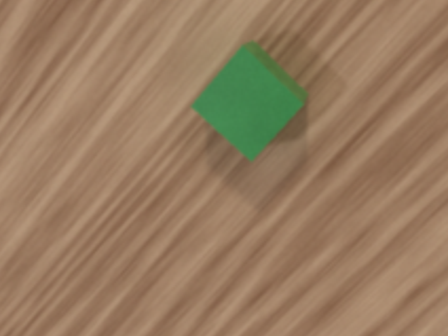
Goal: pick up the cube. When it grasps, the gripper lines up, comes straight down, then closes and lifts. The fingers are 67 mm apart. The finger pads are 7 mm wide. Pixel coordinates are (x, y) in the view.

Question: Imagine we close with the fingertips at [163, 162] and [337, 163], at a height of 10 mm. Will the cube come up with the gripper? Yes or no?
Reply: No
